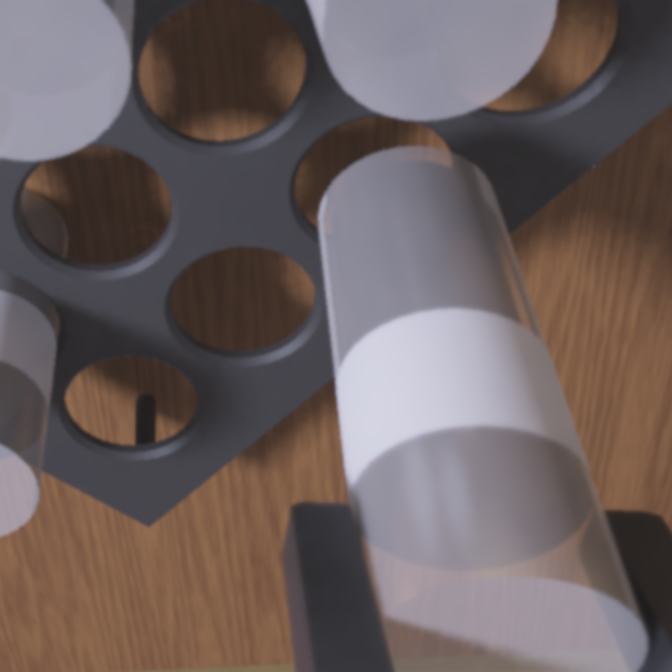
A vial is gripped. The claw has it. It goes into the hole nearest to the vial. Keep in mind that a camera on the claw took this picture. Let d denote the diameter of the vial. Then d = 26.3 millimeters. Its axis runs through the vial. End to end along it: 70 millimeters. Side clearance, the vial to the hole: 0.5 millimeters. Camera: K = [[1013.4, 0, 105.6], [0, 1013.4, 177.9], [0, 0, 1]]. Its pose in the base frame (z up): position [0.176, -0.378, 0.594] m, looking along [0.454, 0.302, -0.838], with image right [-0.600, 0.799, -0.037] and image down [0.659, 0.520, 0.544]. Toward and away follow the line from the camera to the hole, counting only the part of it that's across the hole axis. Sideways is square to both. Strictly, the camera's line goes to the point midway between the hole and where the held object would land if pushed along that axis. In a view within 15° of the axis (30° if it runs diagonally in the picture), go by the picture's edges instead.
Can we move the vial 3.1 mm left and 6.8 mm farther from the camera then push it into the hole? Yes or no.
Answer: No. Swing the vial's back end 4.6° right, pivoting on its tip. Then make that move, and push it straight in.
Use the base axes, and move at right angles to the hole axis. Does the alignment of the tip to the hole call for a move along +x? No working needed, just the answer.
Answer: yes
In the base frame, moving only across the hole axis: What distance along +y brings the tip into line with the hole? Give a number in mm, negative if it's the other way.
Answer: +4.4
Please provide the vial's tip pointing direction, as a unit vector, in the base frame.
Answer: [-0.09, 0.01, -1.00]
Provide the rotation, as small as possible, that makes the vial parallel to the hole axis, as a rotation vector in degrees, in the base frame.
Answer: [-1, -5, 0]
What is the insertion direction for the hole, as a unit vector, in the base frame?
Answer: [0.00, 0.00, -1.00]
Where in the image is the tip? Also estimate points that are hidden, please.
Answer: (405, 212)
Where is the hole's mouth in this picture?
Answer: (375, 188)
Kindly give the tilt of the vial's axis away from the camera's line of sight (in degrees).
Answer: 39.2°
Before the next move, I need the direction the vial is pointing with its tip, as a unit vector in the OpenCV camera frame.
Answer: [0.10, -0.59, 0.80]
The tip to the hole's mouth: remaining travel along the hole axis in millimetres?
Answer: 18.2 mm
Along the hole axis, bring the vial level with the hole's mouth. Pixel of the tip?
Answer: (382, 151)
